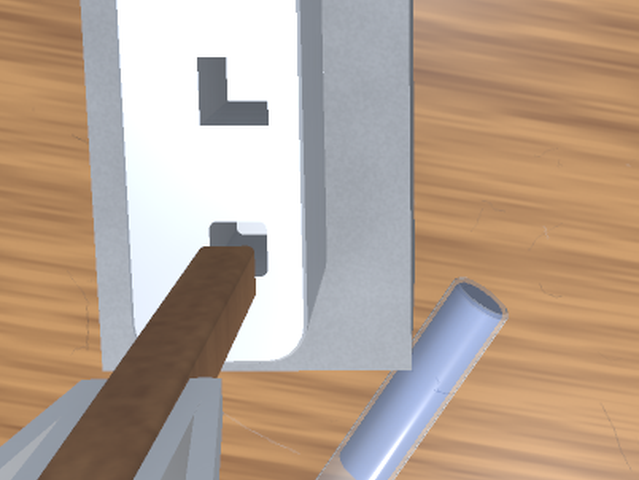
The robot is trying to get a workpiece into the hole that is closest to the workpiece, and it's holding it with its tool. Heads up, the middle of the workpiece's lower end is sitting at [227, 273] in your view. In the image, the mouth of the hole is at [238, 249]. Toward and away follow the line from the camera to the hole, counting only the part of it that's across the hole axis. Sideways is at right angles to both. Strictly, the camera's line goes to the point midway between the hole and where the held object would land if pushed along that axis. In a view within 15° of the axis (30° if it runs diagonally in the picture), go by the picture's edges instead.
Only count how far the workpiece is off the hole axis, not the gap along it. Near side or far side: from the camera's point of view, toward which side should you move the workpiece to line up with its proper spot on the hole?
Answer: Near side

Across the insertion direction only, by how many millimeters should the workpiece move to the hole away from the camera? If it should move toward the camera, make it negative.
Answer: -2.4 mm

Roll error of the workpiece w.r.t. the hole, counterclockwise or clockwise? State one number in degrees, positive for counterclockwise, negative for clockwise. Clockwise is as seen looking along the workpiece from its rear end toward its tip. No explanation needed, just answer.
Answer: 0

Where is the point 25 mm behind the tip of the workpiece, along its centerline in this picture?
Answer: [189, 339]

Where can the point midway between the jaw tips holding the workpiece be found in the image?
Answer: [152, 396]

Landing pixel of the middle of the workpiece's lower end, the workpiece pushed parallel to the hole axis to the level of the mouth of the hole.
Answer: [233, 262]
